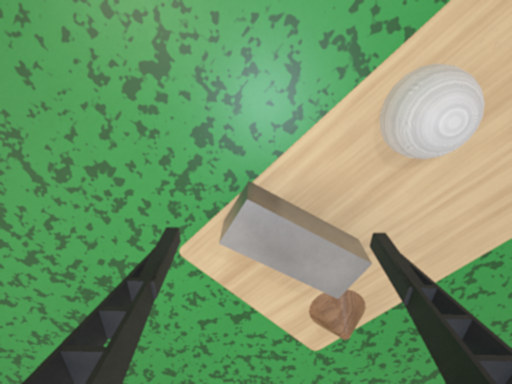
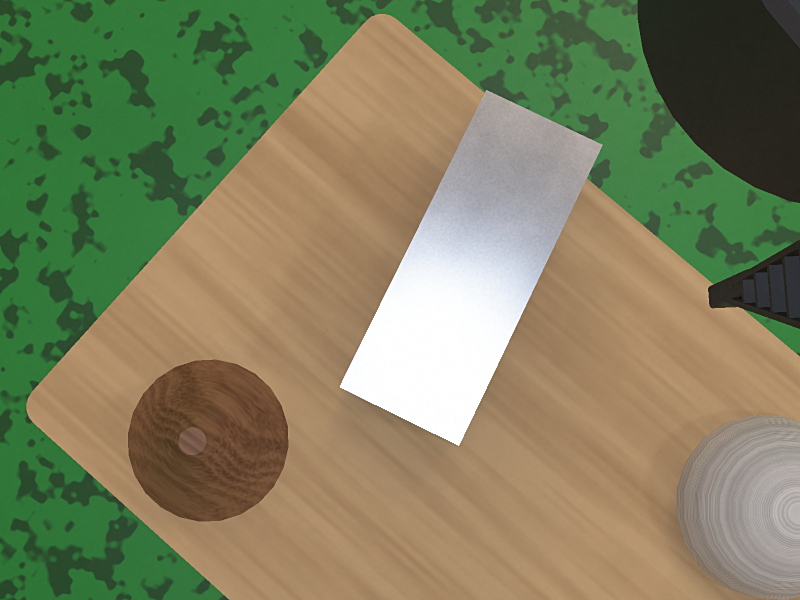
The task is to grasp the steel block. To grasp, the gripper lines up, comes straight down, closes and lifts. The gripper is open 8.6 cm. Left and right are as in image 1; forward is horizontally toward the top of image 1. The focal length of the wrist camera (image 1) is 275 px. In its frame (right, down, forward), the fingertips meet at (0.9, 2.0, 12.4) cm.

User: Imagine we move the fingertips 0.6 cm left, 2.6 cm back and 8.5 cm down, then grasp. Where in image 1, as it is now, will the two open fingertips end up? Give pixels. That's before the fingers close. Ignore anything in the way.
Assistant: (204, 199) and (315, 202)

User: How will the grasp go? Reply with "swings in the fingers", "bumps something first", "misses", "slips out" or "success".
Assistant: slips out

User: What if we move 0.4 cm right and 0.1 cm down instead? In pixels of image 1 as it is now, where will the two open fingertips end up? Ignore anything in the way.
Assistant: (189, 233) and (378, 238)

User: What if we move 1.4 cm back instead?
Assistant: (184, 259) and (365, 264)

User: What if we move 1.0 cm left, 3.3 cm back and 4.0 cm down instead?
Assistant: (186, 241) and (321, 244)

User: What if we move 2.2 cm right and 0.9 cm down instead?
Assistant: (230, 223) and (408, 228)

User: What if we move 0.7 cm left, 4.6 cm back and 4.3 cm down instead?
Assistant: (194, 254) and (323, 257)

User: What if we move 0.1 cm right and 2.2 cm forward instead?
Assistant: (176, 190) and (382, 195)

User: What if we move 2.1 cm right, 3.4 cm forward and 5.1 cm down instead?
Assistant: (234, 132) and (385, 136)

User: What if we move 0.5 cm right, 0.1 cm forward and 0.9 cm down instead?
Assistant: (195, 222) and (374, 226)
